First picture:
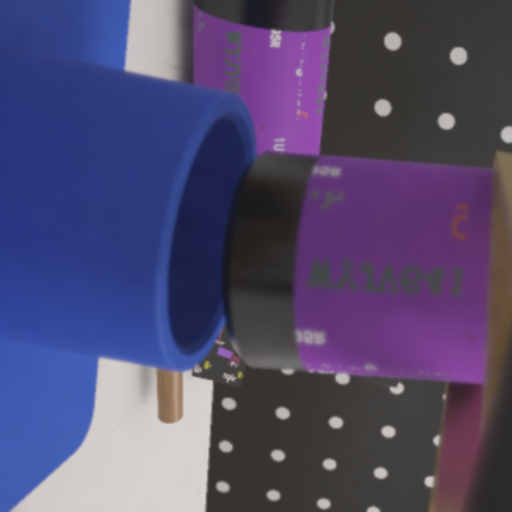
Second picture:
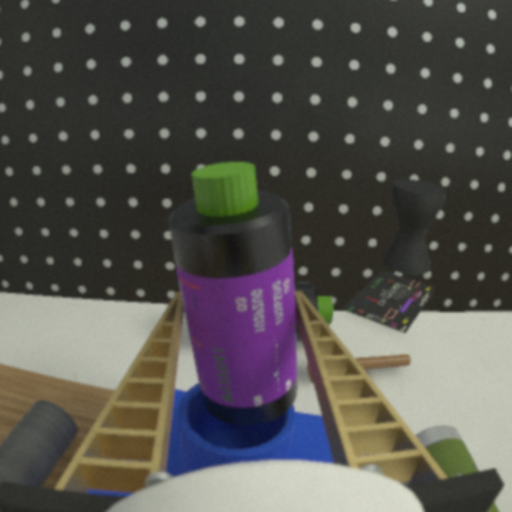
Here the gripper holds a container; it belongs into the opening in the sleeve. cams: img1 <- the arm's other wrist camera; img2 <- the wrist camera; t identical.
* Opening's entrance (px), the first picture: (216, 234)
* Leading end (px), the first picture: (254, 258)
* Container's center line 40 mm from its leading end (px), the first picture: (471, 275)
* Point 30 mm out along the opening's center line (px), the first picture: (385, 267)
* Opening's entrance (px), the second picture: (236, 410)
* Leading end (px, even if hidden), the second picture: (249, 394)
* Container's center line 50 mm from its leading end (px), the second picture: (237, 289)
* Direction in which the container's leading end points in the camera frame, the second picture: [0.13, 0.91, 0.40]
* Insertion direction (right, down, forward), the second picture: [0.00, 0.91, 0.42]
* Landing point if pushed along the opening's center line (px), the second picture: (249, 404)
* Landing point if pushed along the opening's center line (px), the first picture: (221, 252)

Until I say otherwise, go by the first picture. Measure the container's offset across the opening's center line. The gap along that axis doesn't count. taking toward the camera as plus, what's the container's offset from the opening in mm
-5.6 mm

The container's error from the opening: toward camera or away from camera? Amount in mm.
Away from camera, 5.6 mm.

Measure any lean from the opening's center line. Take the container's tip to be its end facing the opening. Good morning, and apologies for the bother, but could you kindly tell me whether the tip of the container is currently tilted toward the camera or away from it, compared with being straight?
Away

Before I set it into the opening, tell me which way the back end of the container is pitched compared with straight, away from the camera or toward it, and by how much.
Toward the camera by 2.8°

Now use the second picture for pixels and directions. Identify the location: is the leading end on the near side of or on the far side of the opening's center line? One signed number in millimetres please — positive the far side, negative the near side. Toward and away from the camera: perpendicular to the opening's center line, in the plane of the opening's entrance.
+3.8
